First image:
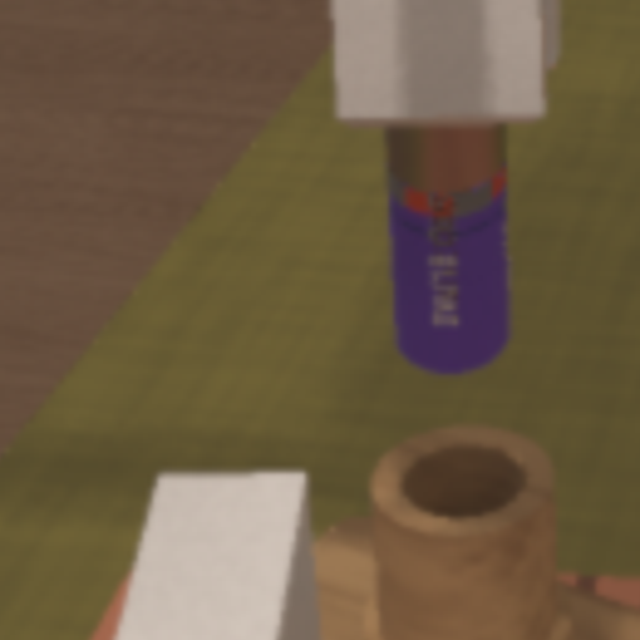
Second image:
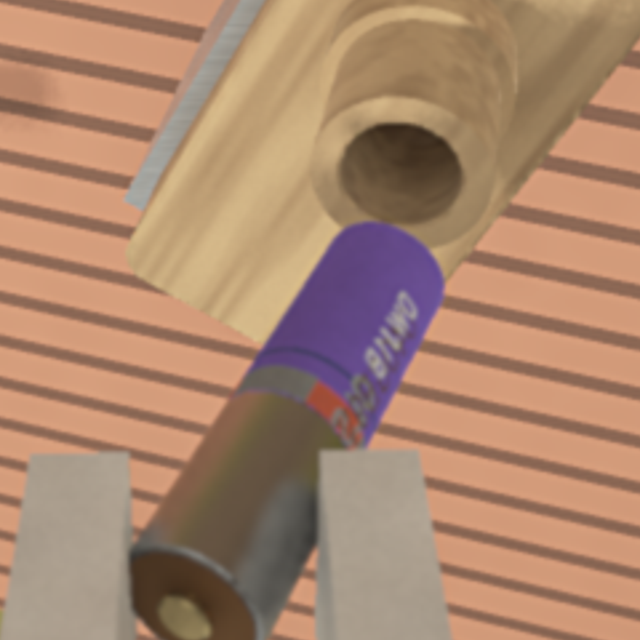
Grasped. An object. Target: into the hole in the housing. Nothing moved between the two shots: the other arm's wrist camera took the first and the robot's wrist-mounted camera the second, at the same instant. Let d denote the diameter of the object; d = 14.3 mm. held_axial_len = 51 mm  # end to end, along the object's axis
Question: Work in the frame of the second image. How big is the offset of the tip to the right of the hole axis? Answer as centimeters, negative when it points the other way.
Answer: 0.04
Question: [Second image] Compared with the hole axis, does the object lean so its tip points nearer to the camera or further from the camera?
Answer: nearer
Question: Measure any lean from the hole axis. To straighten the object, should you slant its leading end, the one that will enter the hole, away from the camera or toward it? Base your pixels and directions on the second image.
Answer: away
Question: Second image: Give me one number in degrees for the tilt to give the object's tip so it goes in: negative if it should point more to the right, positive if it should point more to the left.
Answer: +13°
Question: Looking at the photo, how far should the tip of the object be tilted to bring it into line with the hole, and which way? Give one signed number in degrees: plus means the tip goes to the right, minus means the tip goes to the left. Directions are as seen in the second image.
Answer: -13°
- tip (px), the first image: (452, 334)
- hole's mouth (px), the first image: (463, 478)
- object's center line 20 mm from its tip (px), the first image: (448, 214)
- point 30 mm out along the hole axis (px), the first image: (456, 272)
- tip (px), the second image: (386, 271)
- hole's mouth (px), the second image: (400, 176)
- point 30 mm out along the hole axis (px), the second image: (371, 327)
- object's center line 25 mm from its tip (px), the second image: (301, 417)
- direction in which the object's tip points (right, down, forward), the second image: [0.42, -0.45, 0.79]
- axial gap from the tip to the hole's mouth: 2.09 cm
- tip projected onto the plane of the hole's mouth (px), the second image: (404, 172)
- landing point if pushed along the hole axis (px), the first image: (457, 476)
